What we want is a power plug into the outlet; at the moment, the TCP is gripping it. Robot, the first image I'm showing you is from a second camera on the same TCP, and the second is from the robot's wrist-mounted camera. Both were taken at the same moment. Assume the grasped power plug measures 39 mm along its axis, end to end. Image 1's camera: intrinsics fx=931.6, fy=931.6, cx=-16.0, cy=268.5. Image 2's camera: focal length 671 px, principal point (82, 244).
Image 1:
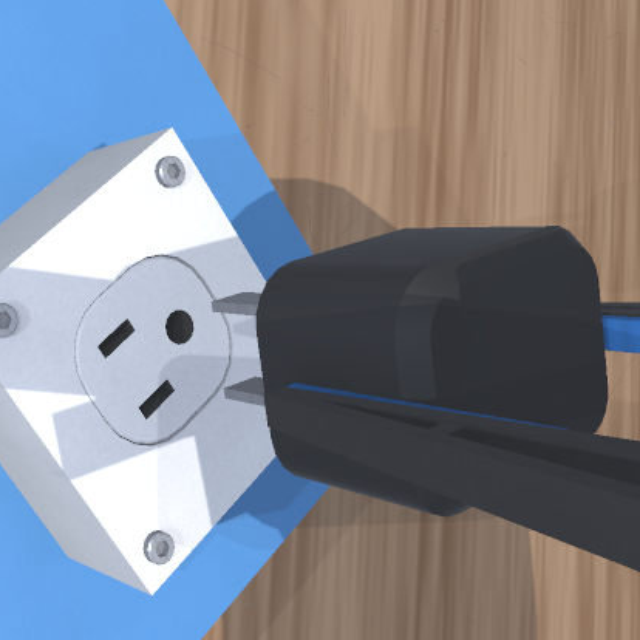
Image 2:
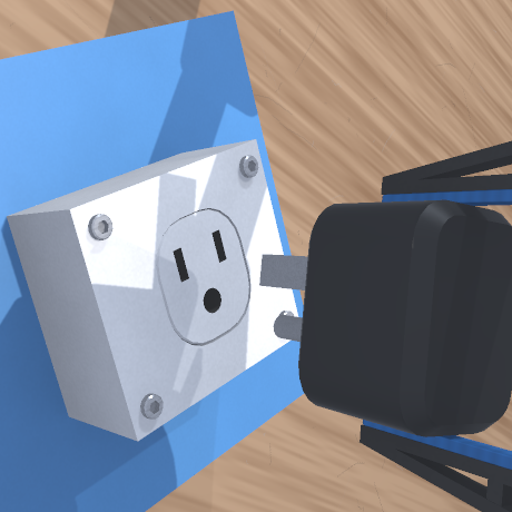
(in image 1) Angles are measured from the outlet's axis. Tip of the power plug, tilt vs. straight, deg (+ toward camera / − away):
4°
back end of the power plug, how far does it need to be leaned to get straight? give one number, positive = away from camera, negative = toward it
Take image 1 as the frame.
-4°
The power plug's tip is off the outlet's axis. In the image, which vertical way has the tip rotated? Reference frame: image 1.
Up
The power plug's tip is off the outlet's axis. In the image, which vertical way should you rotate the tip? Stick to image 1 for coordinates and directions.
Down
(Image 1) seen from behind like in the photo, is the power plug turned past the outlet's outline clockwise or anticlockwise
clockwise
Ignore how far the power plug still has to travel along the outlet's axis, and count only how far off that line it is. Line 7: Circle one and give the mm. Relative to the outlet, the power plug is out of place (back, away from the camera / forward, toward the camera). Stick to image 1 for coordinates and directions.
Back, away from the camera, 3.0 mm
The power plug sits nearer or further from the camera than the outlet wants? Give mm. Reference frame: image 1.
Further, 3.0 mm.
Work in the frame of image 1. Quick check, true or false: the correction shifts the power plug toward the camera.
True
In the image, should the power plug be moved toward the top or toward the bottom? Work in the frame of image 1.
Bottom
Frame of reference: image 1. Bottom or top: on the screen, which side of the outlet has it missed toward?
top
